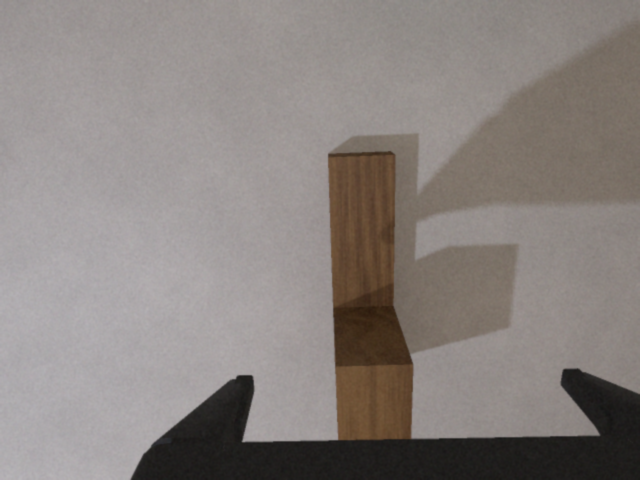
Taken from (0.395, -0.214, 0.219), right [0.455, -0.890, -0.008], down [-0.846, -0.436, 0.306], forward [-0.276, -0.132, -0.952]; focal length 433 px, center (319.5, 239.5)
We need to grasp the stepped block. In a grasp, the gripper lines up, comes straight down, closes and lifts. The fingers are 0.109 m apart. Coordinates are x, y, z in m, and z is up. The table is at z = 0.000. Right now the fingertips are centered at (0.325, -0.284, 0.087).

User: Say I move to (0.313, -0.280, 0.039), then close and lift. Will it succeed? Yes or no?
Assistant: Yes
